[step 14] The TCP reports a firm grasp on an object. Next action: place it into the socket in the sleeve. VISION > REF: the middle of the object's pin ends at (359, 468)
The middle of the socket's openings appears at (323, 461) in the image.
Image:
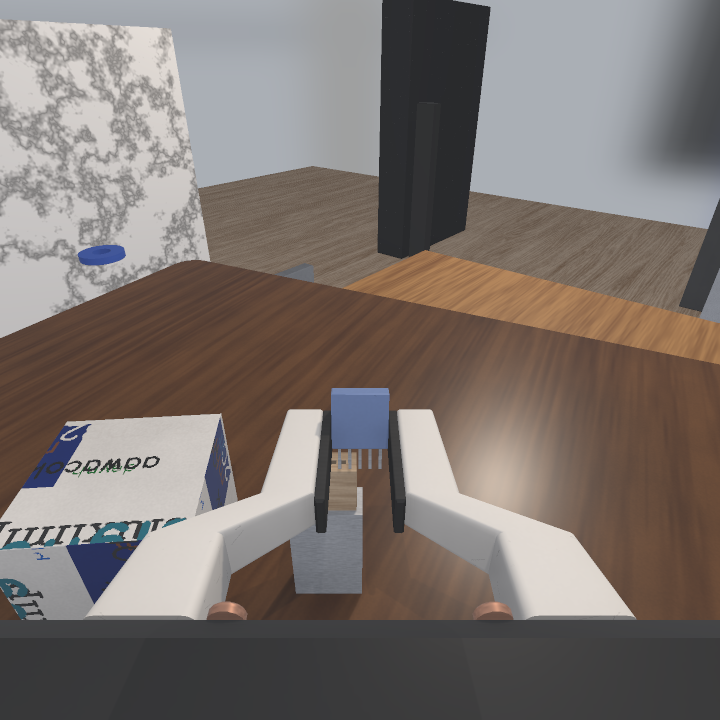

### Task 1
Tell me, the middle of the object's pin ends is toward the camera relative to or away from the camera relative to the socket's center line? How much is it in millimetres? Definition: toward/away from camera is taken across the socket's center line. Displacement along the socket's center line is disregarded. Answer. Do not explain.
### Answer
Toward, 4.9 mm

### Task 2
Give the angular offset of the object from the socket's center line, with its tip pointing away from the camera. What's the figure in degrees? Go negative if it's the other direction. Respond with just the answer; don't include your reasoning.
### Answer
-11

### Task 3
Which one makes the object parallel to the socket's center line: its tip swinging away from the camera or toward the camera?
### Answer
Away

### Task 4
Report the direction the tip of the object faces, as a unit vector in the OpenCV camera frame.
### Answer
[0.00, 0.94, 0.35]

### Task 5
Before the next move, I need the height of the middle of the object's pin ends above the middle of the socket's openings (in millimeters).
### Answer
2.1 mm

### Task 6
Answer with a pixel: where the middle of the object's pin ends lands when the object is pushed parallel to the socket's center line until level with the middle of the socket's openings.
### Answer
(359, 474)

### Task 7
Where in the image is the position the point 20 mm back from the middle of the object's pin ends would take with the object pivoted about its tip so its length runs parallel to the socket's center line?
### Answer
(359, 404)
